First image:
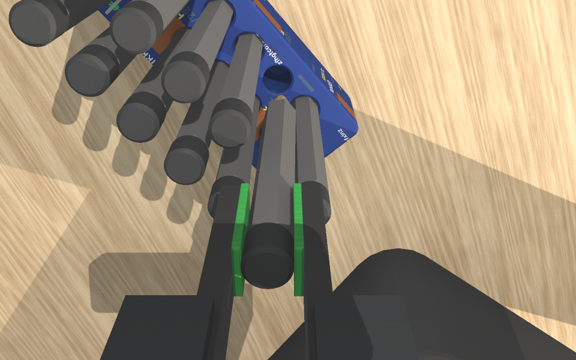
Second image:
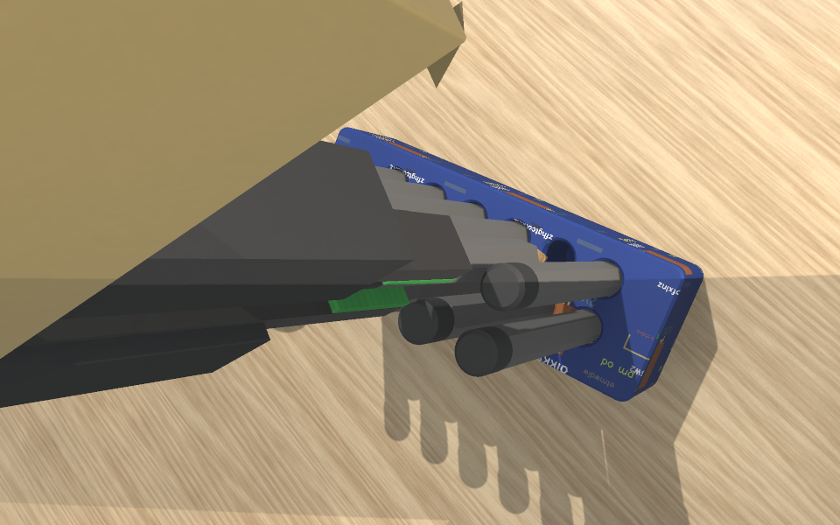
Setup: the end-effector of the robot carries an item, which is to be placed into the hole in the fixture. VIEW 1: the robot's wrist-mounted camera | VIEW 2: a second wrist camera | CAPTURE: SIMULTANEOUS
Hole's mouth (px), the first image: (277, 80)
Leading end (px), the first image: (281, 95)
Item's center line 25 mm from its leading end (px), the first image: (279, 120)
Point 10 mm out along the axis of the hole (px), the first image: (276, 88)
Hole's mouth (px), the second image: (556, 257)
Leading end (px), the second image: (546, 257)
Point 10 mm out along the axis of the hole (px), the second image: (545, 257)
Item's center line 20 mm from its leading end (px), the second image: (520, 258)
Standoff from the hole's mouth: 15 mm
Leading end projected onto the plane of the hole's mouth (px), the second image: (562, 257)
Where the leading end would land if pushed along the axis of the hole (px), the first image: (282, 82)
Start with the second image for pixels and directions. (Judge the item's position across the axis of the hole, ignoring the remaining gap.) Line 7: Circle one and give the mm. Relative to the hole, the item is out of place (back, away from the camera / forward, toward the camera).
Forward, toward the camera, 2 mm
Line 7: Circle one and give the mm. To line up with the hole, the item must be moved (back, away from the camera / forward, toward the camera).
Back, away from the camera, 2 mm
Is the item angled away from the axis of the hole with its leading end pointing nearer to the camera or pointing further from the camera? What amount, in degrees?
1 degree nearer
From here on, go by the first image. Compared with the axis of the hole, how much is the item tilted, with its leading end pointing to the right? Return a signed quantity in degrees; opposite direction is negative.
1
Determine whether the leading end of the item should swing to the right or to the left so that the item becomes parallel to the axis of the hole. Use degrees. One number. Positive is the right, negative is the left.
-1
